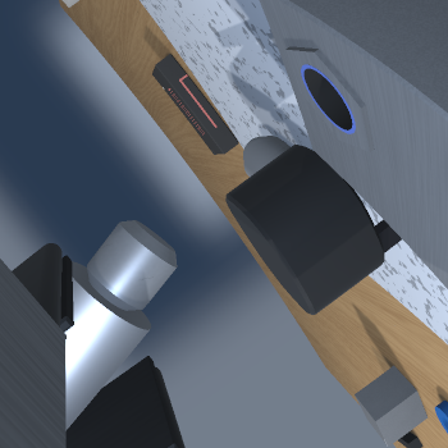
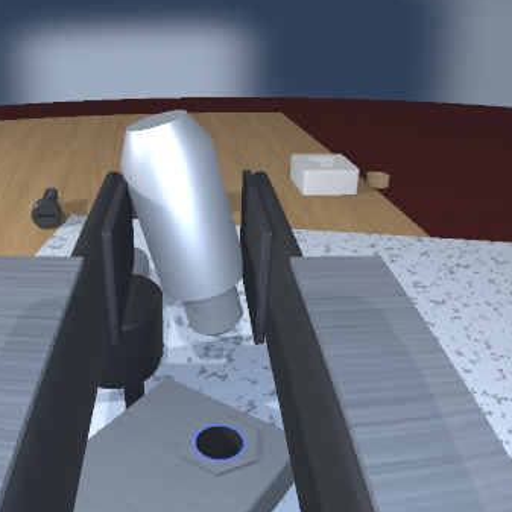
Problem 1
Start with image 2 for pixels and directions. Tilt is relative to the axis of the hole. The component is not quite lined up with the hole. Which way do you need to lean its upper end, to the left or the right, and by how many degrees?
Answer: To the right, 16°
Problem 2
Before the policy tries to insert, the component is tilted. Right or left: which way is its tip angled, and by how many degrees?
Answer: Right, 16 degrees
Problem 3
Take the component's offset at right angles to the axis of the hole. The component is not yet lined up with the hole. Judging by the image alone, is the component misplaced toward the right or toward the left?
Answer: Toward the left
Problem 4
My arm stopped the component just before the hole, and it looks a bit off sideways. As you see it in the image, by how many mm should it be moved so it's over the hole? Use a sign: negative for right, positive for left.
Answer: -1.7 mm
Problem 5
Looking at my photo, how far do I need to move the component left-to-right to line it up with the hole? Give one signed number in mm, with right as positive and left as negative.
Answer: +1.7 mm
